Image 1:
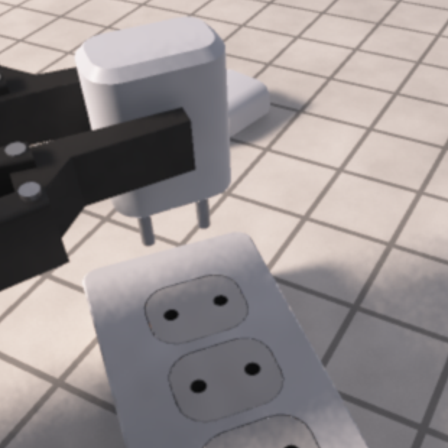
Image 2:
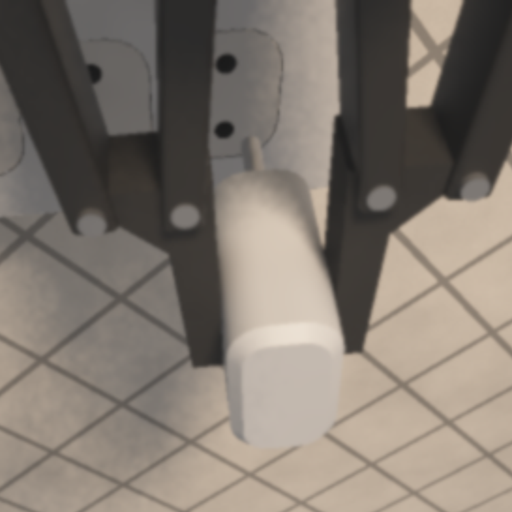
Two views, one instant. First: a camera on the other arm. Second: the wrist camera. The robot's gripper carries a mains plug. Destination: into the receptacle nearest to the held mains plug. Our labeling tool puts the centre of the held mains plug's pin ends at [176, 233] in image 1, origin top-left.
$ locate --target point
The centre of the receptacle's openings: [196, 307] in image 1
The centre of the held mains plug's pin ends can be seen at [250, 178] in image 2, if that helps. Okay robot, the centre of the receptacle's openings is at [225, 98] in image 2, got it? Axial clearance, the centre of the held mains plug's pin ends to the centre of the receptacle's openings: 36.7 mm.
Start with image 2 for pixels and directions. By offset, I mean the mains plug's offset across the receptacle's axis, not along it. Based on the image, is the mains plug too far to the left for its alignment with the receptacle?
No
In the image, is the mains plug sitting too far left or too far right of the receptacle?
Right
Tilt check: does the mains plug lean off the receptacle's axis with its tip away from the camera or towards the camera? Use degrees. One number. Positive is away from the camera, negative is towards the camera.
1.1
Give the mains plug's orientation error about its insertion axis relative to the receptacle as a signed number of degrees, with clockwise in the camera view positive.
-3.6°
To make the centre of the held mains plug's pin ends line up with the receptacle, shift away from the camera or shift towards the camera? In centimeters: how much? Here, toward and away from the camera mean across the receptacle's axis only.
0.26 cm away
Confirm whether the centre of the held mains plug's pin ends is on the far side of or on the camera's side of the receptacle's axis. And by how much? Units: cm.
0.26 cm to the camera's side
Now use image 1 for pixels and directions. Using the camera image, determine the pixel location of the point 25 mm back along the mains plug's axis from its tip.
[168, 173]
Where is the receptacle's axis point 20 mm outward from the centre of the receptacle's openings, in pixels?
[190, 268]
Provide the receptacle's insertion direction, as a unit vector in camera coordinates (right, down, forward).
[0.02, 0.68, 0.73]
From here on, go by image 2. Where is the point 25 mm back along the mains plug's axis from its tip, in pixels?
[262, 251]
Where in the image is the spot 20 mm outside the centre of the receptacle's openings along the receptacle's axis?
[237, 144]
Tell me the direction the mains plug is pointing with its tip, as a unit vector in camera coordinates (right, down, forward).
[-0.07, -0.81, 0.58]
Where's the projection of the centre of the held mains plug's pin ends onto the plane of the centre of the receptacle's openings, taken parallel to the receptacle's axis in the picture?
[226, 88]
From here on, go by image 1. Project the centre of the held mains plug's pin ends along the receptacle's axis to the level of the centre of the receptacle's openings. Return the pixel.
[188, 309]
